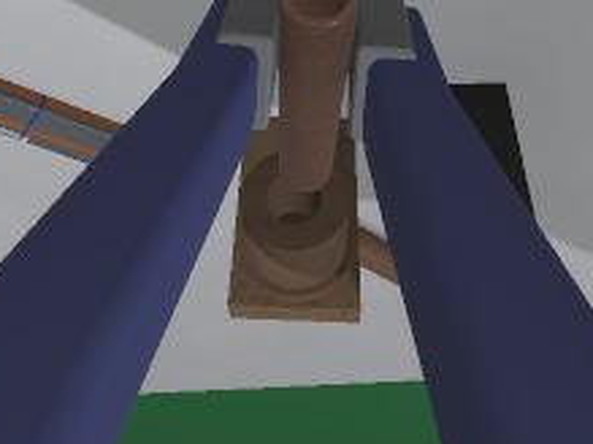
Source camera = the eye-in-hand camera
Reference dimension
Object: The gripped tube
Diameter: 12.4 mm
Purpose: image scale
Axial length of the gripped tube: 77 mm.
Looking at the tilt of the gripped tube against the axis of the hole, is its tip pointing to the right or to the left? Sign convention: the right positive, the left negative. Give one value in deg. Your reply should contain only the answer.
-1.9
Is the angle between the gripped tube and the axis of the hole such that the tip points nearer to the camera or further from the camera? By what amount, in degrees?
12.7° further
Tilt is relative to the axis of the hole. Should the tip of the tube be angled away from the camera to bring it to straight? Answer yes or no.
no
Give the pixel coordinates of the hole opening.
(293, 197)
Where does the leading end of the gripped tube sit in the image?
(305, 166)
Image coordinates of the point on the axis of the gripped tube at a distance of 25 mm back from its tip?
(308, 125)
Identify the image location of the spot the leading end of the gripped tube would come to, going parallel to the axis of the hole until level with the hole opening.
(305, 195)
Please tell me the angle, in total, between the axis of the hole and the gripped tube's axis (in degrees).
12.8
